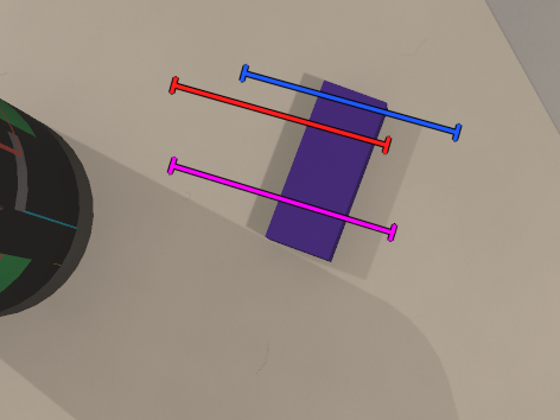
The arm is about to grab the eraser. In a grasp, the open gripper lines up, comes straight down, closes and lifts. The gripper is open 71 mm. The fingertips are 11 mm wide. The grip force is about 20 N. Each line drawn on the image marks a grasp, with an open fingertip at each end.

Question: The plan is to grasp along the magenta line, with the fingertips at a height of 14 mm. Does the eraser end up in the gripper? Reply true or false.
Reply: false
